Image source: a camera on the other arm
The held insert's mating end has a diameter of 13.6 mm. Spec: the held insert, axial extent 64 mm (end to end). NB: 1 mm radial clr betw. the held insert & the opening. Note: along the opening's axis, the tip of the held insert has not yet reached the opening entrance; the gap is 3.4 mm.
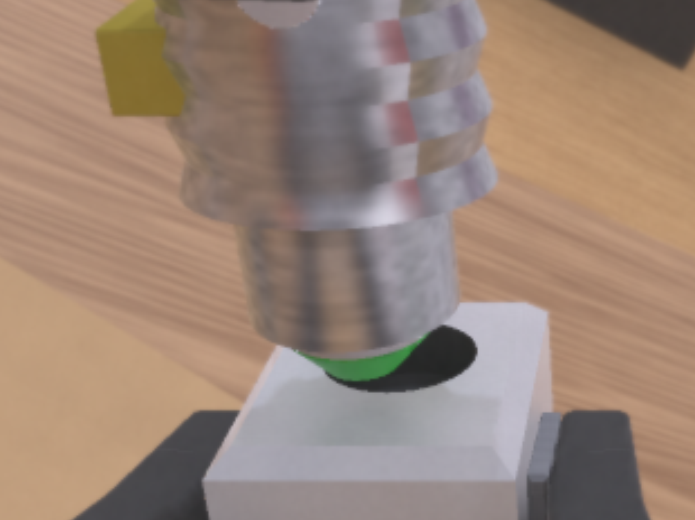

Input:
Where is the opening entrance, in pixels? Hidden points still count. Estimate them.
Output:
(400, 355)
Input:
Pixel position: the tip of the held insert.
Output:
(363, 363)
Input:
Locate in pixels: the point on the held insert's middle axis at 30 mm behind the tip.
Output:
(323, 52)
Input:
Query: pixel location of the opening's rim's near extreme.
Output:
(405, 391)
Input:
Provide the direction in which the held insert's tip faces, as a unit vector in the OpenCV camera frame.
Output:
[0.01, 0.88, 0.48]
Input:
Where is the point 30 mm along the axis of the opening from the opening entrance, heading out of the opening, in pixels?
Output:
(369, 64)
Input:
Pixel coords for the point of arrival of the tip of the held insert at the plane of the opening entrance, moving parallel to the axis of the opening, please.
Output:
(367, 394)
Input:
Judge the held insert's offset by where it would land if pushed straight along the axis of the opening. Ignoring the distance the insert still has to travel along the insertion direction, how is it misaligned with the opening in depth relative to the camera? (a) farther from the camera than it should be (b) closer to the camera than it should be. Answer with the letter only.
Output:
b
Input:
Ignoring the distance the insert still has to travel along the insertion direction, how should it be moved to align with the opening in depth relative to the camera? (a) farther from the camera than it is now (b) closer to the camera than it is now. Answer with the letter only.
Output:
a
